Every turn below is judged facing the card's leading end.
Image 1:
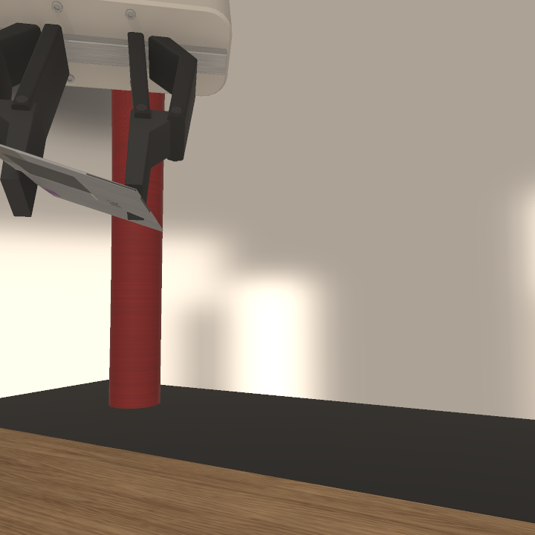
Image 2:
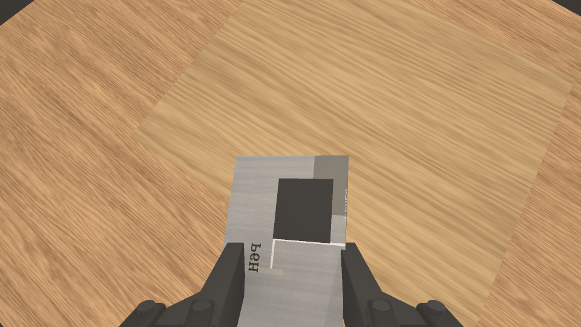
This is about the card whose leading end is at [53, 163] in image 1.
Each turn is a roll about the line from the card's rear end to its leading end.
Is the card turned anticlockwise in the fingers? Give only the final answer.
no
